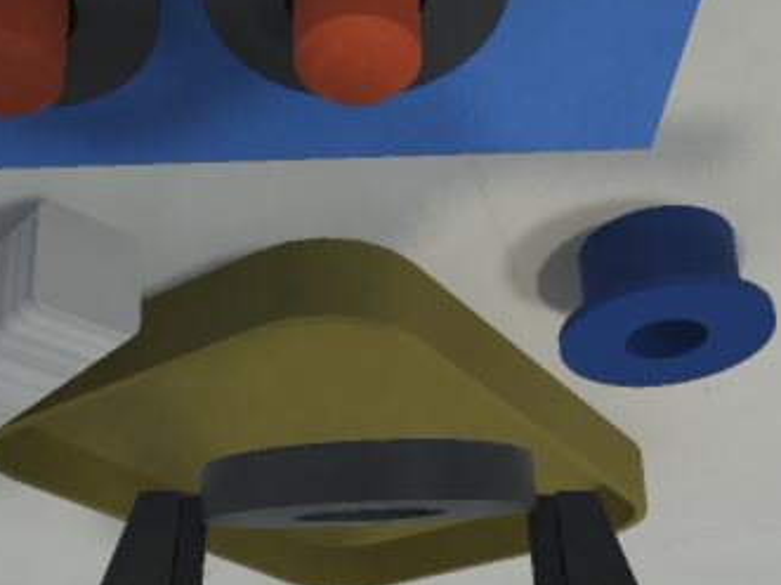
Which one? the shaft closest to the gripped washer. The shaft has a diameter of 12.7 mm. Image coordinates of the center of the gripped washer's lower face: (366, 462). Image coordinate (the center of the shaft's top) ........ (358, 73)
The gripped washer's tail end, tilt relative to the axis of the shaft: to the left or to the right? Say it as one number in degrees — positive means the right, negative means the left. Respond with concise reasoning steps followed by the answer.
Leading end at (366, 462)
10 mm back along its center line: (371, 567)
If it were straight, that would be at (369, 562)
The difference has a component of 1.6 px to the right
At about 10.74 px/mm, that's 1.6 / 10.74 = 0.1 mm
Its tail end leans asin(0.1 / 10) = 1° that way, so its leading end points to the left
Answer: 1
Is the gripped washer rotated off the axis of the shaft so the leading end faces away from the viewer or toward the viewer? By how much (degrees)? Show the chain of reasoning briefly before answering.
If it were straight, the gripped washer would be seen about 67° from end-on
It's seen about 83° from end-on
Its tail end leans 83 - 67 = 16° away from the viewer, so its leading end points toward the viewer
Answer: 16° toward
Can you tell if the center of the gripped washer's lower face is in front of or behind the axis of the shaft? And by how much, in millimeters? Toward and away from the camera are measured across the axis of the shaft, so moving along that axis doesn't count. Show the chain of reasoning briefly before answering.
Leading end at (366, 462), shaft at (358, 73)
Gap along the axis ≈ 38.4 mm
Pushed straight on, it lands at (357, 124)
Its miss has a component of 50.8 px away from the viewer
Scale that way ≈ 6.6 px/mm
Offset = 50.8 / 6.6 = 7.7 mm
Answer: 7.7 mm behind
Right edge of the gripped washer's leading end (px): (532, 454)
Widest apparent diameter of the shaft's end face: 98 px
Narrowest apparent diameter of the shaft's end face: 68 px
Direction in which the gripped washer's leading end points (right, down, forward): [-0.04, -1.00, 0.05]
